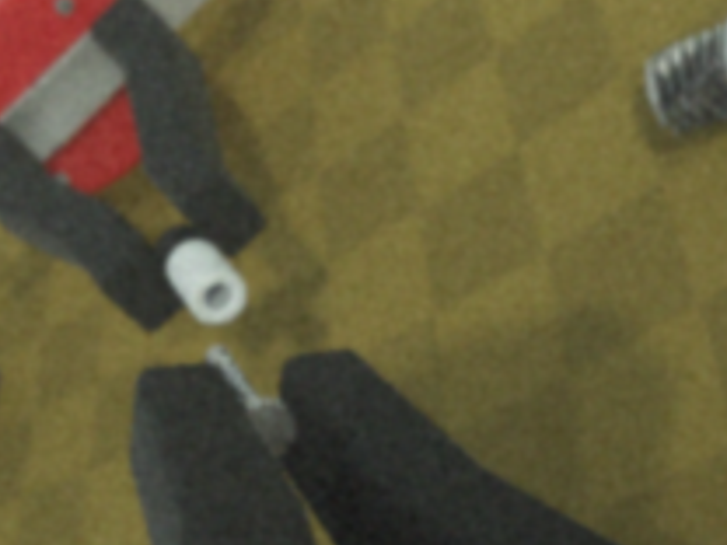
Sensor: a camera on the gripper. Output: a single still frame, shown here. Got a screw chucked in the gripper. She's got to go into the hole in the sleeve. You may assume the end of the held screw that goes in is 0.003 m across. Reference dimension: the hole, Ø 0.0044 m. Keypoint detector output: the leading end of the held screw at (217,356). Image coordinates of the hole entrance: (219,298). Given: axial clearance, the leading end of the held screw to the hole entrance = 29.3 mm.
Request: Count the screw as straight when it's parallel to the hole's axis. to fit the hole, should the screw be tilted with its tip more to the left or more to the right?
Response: left

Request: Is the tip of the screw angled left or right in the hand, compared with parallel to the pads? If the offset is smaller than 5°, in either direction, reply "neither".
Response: neither

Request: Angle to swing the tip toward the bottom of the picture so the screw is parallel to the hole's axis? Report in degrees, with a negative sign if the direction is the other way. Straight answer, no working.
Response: -1.3

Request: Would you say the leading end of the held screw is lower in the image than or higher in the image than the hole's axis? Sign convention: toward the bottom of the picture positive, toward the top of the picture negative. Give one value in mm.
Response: -4.9

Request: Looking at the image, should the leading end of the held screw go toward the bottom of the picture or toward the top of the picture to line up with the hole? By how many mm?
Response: 4.9 mm down
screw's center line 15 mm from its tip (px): (248,409)
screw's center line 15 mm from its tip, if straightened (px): (255,411)
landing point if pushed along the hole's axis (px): (160,273)
